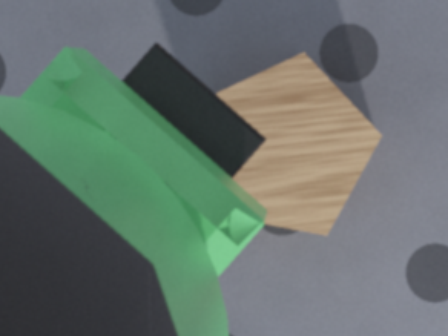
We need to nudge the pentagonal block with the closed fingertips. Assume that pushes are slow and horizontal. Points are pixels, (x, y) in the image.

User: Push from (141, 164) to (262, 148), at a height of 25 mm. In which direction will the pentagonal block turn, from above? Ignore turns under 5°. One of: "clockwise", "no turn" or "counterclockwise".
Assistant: no turn

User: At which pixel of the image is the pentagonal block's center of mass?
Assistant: (286, 143)

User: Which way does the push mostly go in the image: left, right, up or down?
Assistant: right
